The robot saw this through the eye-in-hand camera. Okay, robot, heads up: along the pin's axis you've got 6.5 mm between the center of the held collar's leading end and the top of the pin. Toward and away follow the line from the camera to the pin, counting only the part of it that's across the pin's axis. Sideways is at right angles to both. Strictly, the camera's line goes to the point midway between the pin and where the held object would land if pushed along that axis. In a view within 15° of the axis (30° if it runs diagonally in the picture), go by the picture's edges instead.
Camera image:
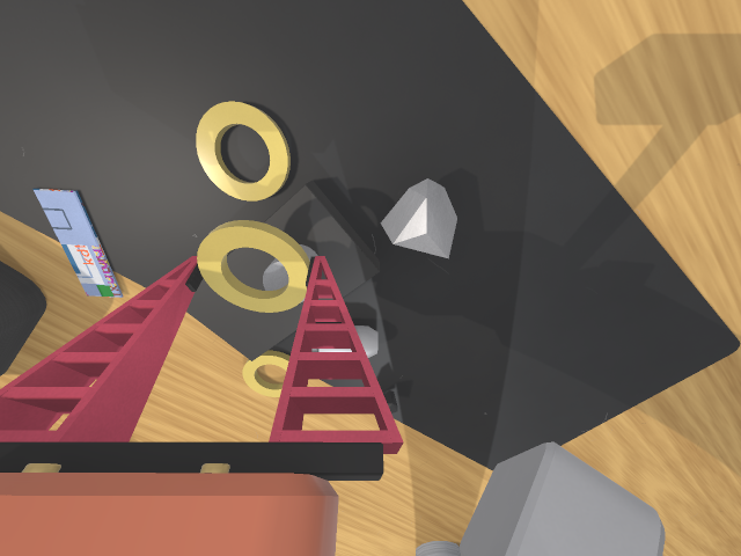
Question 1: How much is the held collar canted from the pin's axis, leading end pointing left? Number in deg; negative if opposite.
8

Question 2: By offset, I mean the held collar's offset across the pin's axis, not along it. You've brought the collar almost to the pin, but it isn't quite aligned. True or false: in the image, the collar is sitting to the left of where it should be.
True

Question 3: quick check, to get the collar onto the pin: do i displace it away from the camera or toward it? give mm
away from the camera, 3.3 mm

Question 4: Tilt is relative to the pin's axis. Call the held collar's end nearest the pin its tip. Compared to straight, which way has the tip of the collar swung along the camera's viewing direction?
Toward the camera

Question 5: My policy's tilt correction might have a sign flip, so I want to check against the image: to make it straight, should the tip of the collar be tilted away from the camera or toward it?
The tip should be tilted away from the camera.
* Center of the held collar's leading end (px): x=259, y=267
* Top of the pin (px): x=287, y=283
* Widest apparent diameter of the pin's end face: 51 px
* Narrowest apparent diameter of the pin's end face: 42 px
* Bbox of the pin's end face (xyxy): [262, 261, 312, 304]
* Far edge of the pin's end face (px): x=274, y=299
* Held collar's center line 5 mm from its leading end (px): x=255, y=274
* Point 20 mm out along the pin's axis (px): x=273, y=307
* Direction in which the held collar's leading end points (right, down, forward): [0.00, -0.63, 0.78]
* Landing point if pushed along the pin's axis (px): x=265, y=261
